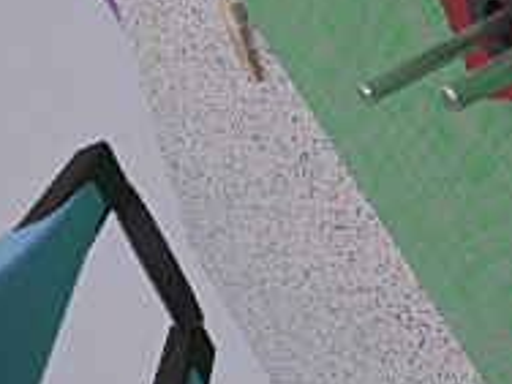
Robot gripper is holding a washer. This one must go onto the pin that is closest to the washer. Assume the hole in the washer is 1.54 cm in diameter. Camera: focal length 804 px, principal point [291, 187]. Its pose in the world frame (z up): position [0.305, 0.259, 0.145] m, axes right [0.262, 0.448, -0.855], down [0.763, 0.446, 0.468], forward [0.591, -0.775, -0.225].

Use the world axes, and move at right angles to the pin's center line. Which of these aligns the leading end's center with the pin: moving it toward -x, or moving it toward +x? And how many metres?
+x, 0.0008 m

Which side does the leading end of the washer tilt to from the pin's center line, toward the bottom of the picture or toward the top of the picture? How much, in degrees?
0.0 degrees

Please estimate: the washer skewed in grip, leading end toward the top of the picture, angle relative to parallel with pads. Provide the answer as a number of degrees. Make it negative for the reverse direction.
0.0

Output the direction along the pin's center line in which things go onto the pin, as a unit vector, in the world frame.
[0.00, 0.00, -1.00]

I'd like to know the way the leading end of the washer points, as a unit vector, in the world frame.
[0.00, 0.00, -1.00]

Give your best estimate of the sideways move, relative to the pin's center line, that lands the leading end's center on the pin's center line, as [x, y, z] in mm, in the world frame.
[0.8, -0.2, 0.0]
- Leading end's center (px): [166, 251]
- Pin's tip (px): [447, 100]
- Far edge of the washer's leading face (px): [163, 253]
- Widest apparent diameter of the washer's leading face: 159 px
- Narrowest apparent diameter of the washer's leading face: 9 px
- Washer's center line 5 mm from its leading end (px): [145, 263]
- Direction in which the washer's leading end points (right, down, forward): [0.85, -0.47, 0.23]
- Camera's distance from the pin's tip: 19.2 cm
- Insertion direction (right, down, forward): [0.85, -0.47, 0.23]
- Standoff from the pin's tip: 0.0735 m
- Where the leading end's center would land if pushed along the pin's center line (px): [447, 98]
